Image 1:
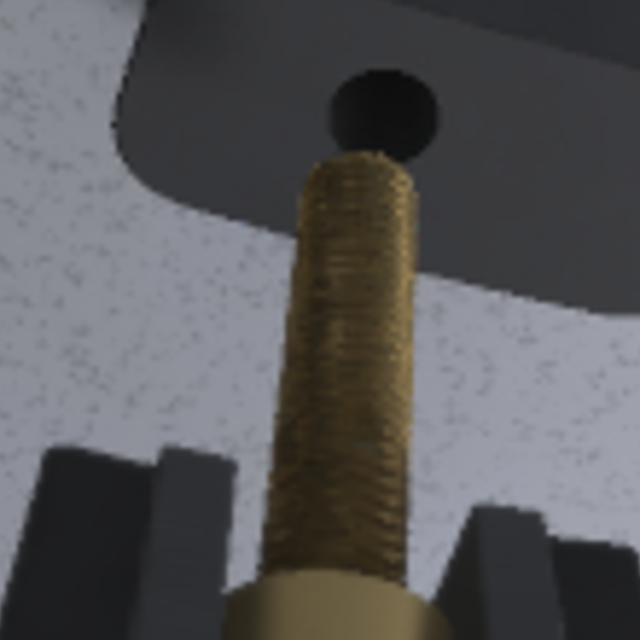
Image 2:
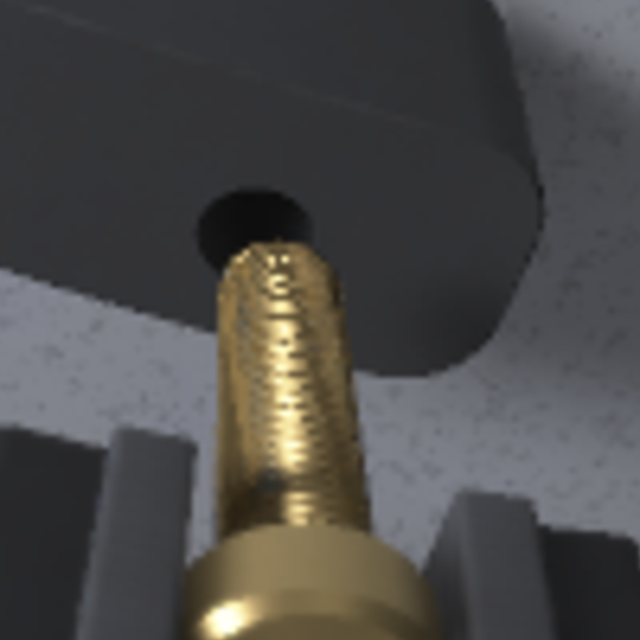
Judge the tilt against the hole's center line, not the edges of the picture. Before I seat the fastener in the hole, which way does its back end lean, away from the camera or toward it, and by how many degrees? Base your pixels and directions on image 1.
Away from the camera, by 9 degrees.
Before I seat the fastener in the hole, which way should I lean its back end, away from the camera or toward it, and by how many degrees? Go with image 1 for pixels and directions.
Toward the camera, by 9 degrees.
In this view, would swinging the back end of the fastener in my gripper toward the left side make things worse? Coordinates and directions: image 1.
Yes
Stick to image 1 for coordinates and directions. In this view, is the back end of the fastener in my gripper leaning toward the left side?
Yes
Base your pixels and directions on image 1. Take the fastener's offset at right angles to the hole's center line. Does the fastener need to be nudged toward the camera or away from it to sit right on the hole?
Toward it
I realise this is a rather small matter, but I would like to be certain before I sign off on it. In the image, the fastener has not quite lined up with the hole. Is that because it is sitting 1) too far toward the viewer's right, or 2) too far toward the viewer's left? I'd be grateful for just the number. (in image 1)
2
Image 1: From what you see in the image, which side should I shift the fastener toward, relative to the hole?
The right
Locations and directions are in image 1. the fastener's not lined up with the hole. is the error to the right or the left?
to the left
